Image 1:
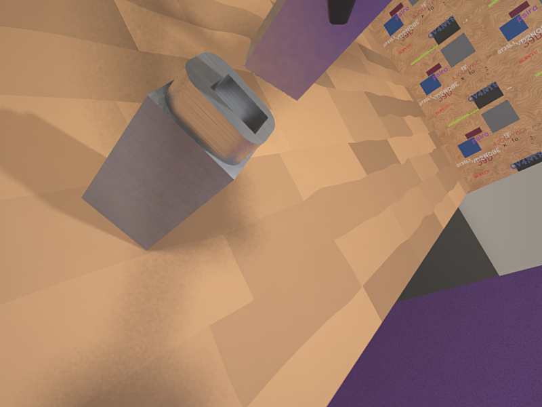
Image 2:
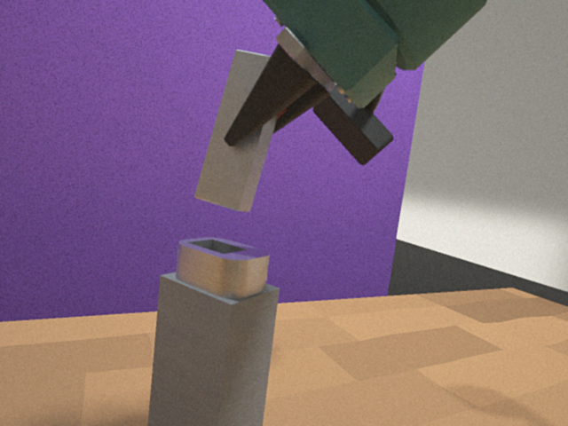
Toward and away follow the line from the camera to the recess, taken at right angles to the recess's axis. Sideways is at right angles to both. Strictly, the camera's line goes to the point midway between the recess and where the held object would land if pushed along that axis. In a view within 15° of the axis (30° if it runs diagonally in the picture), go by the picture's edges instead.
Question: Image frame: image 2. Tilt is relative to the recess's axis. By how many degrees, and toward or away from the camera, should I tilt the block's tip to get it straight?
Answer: 2.9 degrees, away from the camera.

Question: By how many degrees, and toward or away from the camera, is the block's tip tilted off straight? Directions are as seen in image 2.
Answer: 2.9 degrees, toward the camera.

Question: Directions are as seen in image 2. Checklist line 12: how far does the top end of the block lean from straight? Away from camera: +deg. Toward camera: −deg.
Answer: 2.9°

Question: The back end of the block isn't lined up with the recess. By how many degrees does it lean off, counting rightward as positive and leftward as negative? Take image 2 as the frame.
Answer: +10.0°

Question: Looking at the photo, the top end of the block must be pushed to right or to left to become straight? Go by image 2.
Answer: left

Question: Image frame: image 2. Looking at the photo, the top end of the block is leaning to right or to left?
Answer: right

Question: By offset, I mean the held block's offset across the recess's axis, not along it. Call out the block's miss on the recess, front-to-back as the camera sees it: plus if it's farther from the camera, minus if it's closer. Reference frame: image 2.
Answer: +1.3 mm

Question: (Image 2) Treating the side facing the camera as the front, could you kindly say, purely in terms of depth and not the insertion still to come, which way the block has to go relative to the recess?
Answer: Toward the front

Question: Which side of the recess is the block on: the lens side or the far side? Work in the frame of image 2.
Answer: the far side
